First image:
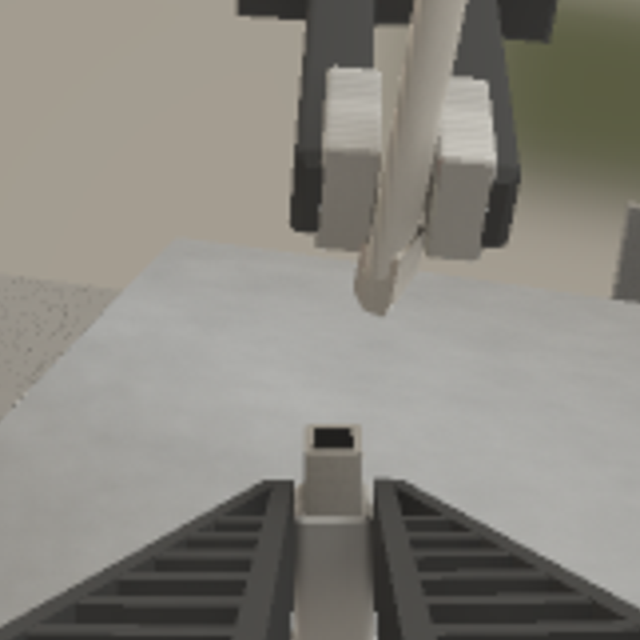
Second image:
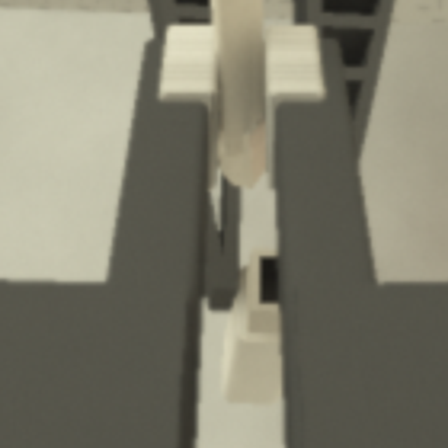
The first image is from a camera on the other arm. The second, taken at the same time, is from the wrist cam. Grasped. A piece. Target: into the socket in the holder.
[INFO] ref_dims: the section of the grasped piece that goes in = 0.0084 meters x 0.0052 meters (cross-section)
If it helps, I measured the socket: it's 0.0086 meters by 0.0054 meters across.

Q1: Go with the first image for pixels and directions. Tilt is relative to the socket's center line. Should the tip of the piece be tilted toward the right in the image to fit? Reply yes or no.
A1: yes
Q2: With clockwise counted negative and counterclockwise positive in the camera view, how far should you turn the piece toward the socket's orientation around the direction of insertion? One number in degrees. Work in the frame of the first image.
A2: +25°
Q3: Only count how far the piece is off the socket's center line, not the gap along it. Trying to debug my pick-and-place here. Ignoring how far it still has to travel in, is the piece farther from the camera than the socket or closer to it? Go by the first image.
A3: Closer
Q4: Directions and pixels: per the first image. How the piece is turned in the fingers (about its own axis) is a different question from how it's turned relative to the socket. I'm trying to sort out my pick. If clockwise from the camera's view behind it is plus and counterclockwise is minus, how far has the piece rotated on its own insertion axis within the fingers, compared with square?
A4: 25°
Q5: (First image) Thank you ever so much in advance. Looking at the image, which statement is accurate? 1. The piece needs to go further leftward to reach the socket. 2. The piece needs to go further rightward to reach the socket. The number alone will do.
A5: 1
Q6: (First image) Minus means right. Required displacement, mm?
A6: 6.3 mm
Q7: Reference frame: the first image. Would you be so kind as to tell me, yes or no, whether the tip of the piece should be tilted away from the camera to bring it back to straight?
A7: No
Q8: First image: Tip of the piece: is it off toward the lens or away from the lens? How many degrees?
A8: Away from the lens, 23°
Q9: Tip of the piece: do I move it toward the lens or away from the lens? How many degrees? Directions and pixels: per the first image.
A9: Toward the lens, 23°
